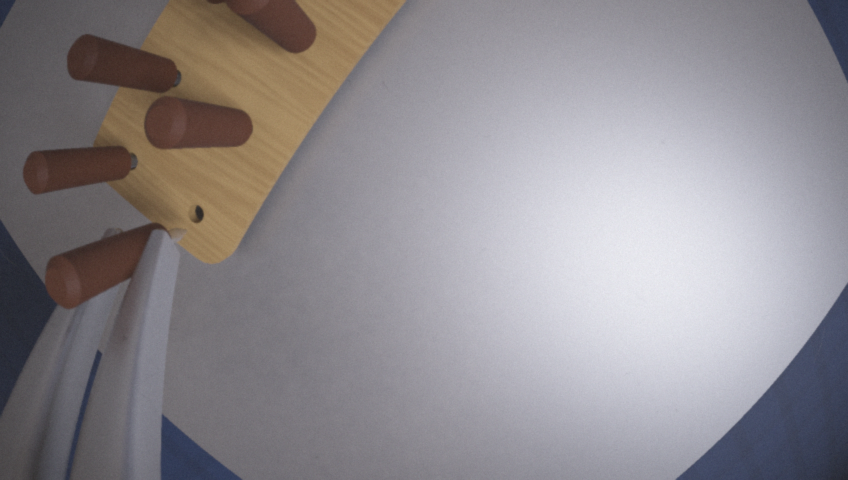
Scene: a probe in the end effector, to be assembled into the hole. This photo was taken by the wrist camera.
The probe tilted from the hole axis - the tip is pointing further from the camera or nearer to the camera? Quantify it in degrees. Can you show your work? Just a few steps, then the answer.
If it were straight, the probe would be seen about 32° from end-on
It's seen about 32° from end-on
Its back end leans 32 - 32 = 0°
So: 0°

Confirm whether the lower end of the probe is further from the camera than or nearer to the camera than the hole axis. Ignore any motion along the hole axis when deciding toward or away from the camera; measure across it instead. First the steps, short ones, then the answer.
Tip at (186, 230), hole at (195, 214)
Gap along the axis ≈ 6.2 mm
Pushed straight in, it lands at (196, 226)
Its miss has a component of 3.6 px further from the camera
Scale that way ≈ 2.69 px/mm
Offset = 3.6 / 2.69 = 1.3 mm
So: Further

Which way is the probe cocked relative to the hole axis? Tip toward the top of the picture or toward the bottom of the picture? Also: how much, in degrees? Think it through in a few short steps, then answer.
Tip at (186, 230)
50 mm back along its center line: (72, 278)
If it were straight, that would be at (72, 280)
The difference has a component of 2.6 px toward the top of the picture
At about 5.11 px/mm, that's 2.6 / 5.11 = 0.5 mm
Its back end leans asin(0.5 / 50) = 1° that way, so its tip points toward the bottom of the picture
So: Down, 1°

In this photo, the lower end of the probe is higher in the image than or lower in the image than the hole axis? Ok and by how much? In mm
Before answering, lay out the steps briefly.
Tip at (186, 230), hole at (195, 214)
Gap along the axis ≈ 6.2 mm
Pushed straight in, it lands at (196, 226)
Its miss has a component of 11.8 px toward the bottom of the picture
Scale that way ≈ 3.23 px/mm
Offset = 11.8 / 3.23 = 3.7 mm
So: Lower, 3.7 mm

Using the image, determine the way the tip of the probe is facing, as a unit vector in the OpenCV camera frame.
[-0.04, -0.20, 0.98]
